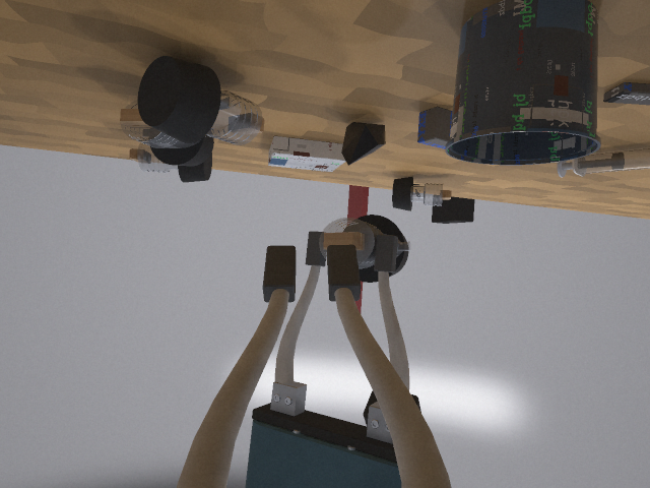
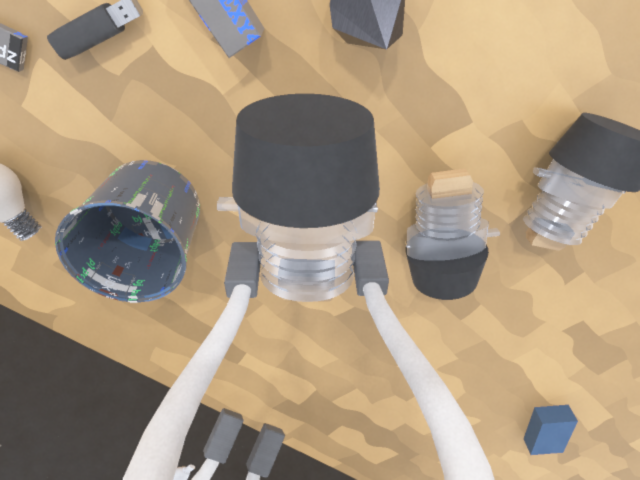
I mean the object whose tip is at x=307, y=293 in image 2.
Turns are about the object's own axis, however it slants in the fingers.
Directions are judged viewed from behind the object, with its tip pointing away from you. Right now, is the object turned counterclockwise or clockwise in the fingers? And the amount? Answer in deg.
clockwise, 4 degrees
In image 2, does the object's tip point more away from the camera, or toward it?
away
